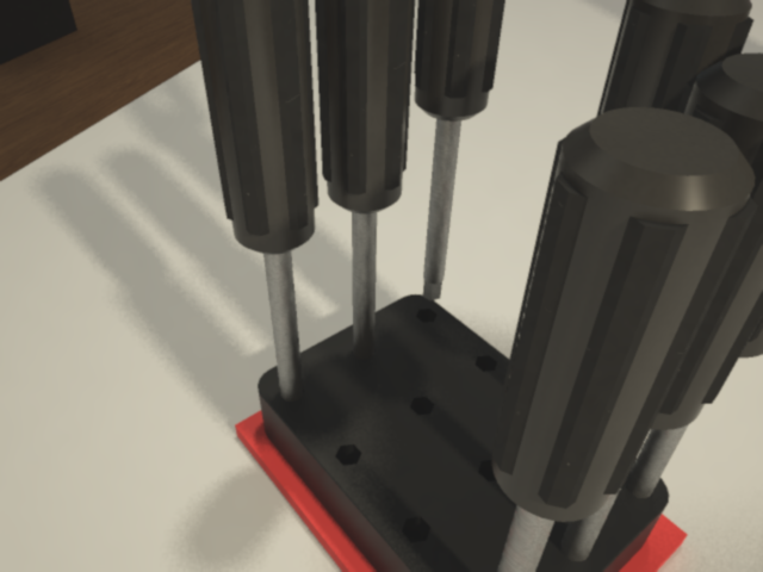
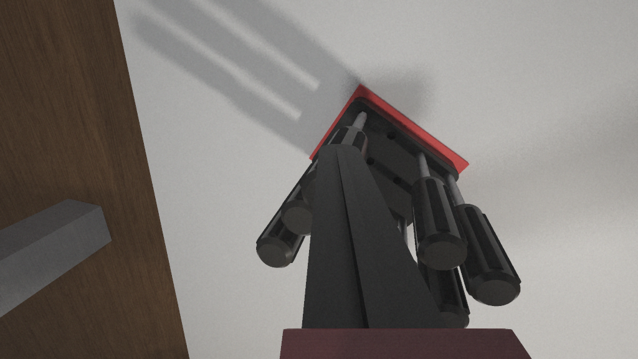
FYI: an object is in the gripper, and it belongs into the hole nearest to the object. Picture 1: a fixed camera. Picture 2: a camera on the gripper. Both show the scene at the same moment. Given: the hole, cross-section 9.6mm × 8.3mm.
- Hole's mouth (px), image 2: [362, 114]
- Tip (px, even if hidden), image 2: [362, 115]
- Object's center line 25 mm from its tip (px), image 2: [359, 122]
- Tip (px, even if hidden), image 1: [431, 295]
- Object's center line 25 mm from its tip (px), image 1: [436, 248]
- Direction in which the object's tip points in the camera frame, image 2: [0.24, -0.42, 0.88]
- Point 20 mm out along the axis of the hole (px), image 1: [429, 280]
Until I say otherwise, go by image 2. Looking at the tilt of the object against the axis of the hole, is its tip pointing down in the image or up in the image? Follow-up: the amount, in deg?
0°
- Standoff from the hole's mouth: 11.2 mm
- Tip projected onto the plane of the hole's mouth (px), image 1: [429, 314]
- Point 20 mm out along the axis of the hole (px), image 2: [360, 119]
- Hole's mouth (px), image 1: [426, 315]
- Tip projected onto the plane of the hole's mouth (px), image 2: [363, 113]
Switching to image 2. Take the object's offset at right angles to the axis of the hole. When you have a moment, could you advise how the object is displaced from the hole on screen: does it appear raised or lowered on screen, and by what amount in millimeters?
Raised, 1.3 mm
